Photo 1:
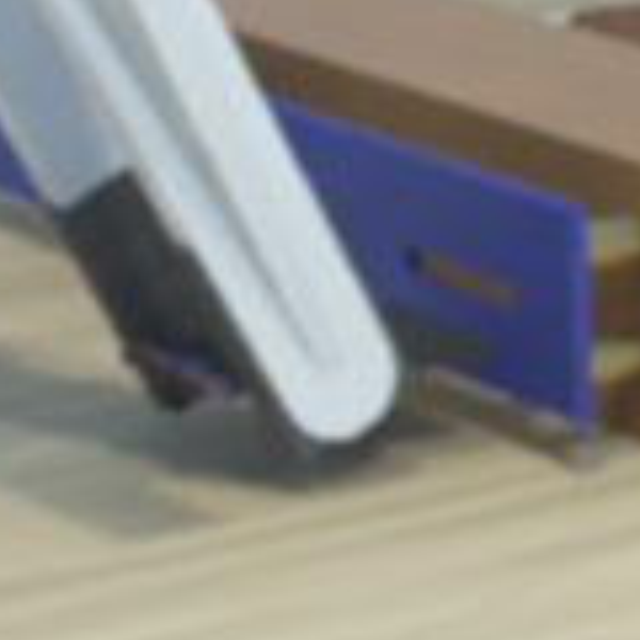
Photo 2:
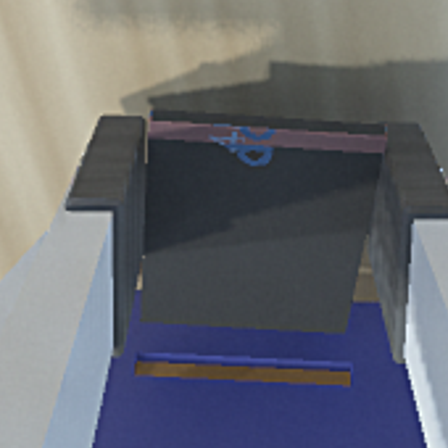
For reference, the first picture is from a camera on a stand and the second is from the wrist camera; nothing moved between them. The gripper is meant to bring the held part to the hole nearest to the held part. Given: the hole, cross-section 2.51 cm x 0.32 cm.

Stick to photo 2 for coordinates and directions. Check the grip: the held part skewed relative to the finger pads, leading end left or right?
left
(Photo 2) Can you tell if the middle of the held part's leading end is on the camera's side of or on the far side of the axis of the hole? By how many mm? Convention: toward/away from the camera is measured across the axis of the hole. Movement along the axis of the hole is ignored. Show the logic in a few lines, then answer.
Photo 2: leading end at [243, 321], hole at [243, 368]
Photo 1: leading end at [443, 329], hole at [459, 280]
Let g be the gap along the axis, d the offset away from photo 2's camera, and s the offset to the right in photo 2
s ≈ -0.4 mm
In photo 2 it looks 5.4 mm out along the axis: 0.58 g + 0.82 d = 5.4
In photo 1 it looks 2.4 mm out along the axis: 0.9 g + 0.11 d + 0.42 s = 2.4
Solving: g = 2.2 mm, d = 5.0 mm
Final answer: far side, 5.0 mm
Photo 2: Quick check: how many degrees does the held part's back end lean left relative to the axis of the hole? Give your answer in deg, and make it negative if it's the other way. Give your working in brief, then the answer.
Leading end at [243, 321]
30 mm back along its center line: [267, 137]
If it were straight, that would be at [254, 139]
The difference has a component of 12.0 px right
At about 9.86 px/mm, that's 12.0 / 9.86 = 1.2 mm
Its back end leans asin(1.2 / 30) = 2° that way, so its leading end points left
Final answer: -2
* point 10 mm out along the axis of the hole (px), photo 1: [374, 292]
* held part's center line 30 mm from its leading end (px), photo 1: [180, 370]
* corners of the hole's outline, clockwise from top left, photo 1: [405, 245], [514, 286], [515, 315], [406, 274]
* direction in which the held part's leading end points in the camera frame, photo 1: [0.88, -0.14, 0.46]
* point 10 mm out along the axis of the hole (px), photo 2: [247, 315]
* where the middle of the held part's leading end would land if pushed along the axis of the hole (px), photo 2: [242, 333]
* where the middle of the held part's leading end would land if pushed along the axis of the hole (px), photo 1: [462, 326]
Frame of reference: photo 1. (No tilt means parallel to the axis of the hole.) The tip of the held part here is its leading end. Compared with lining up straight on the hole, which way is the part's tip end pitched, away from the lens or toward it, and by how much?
Toward the lens, 2°
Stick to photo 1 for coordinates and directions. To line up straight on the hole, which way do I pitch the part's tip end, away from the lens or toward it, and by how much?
Away from the lens, 2°
